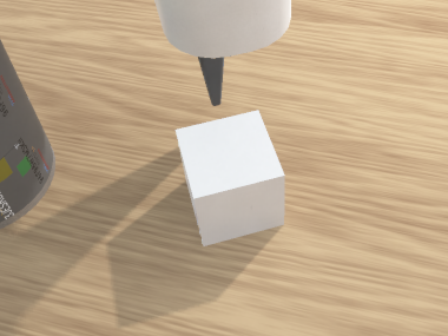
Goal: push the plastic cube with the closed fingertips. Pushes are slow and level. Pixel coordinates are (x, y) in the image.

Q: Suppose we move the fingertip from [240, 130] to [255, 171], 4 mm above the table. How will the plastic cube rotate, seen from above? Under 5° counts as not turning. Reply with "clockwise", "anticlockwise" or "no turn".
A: clockwise
